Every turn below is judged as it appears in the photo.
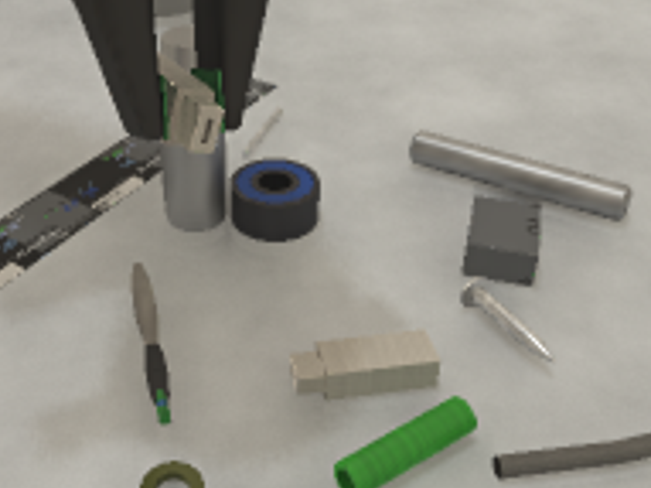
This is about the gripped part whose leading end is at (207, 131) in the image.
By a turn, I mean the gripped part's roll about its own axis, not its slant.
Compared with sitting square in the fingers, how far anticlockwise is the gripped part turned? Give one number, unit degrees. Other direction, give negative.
-12.7
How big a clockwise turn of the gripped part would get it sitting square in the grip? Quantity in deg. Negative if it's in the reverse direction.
-12.7
